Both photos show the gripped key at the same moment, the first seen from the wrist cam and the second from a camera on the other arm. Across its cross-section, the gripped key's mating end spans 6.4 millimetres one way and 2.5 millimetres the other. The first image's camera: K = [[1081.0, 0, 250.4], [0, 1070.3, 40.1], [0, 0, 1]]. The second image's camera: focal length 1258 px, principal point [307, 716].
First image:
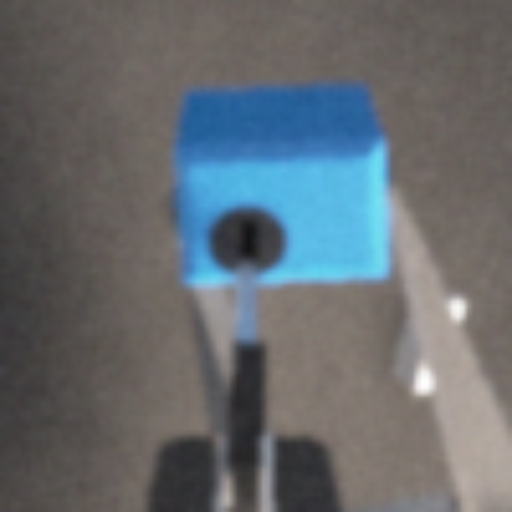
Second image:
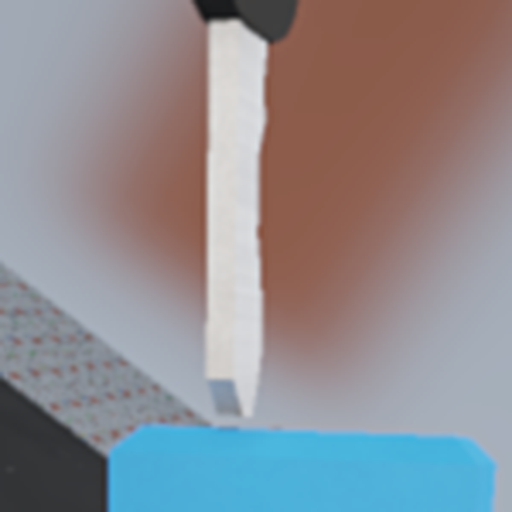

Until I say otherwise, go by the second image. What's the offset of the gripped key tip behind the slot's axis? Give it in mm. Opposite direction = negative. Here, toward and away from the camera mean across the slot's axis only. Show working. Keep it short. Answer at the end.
The second image: tip at [234, 415], slot at [249, 429]
The first image: tip at [245, 266], slot at [247, 242]
Let g be the gap along the axis, d the offset away from the second image's camera, and s the offset to the right in the second image
s ≈ -1.4 mm
In the second image it looks 1.1 mm out along the axis: 1.0 g - 0.01 d = 1.1
In the first image it looks 3.7 mm out along the axis: 0.43 g - 0.86 d - 0.28 s = 3.7
Solving: g = 1.1 mm, d = -3.3 mm
Answer: -3.3
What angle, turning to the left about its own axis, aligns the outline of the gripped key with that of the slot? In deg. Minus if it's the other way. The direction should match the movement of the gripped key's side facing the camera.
-8
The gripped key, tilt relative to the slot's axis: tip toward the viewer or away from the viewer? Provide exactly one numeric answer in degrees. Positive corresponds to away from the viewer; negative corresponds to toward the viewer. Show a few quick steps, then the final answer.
Tip at [234, 415]
30 mm back along its center line: [240, 36]
If it were straight, that would be at [243, 40]
The difference has a component of 4.1 px toward the viewer
At about 3.86 px/mm, that's 4.1 / 3.86 = 1.1 mm
Its tail end leans asin(1.1 / 30) = 2° that way, so its tip points away from the viewer
Answer: 2
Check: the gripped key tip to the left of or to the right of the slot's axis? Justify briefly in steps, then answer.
Tip at [234, 415], slot at [249, 429]
Gap along the axis ≈ 1.1 mm
Pushed straight in, it lands at [234, 428]
Its miss has a component of 15.3 px to the left
Scale that way ≈ 11.3 px/mm
Offset = 15.3 / 11.3 = 1.4 mm
Answer: Left
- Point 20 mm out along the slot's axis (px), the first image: [247, 306]
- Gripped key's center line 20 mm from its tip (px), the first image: [245, 338]
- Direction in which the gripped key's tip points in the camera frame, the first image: [0.00, -0.29, 0.96]
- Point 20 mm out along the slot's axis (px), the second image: [255, 192]
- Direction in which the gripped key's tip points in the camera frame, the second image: [-0.03, 0.97, 0.24]
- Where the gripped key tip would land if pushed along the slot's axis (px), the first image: [245, 263]
